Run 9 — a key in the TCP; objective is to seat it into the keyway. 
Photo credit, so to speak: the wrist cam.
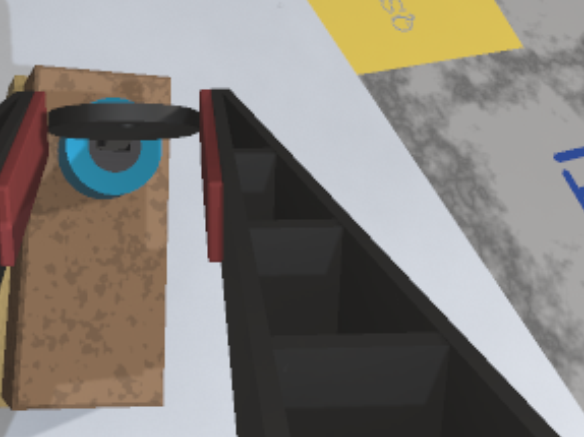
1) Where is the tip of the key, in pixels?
x=109, y=145

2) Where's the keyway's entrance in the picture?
x=114, y=145

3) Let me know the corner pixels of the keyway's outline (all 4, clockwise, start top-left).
x=100, y=138, x=130, y=140, x=129, y=151, x=99, y=150

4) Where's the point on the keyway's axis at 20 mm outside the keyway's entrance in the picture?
x=136, y=131

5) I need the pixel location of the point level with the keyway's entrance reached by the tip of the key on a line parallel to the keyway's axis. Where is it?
x=99, y=152

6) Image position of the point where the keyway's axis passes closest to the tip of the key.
x=125, y=138

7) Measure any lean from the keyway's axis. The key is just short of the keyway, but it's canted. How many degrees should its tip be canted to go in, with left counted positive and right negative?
+8°

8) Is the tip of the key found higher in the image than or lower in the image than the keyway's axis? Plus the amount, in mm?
lower, 1.7 mm

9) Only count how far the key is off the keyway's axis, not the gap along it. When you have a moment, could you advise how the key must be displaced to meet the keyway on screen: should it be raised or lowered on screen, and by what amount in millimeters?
Raised, 1.7 mm

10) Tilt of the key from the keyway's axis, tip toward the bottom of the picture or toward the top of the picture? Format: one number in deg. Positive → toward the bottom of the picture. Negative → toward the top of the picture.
-2

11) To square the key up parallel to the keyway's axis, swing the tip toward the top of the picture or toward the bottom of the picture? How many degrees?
down, 2 degrees
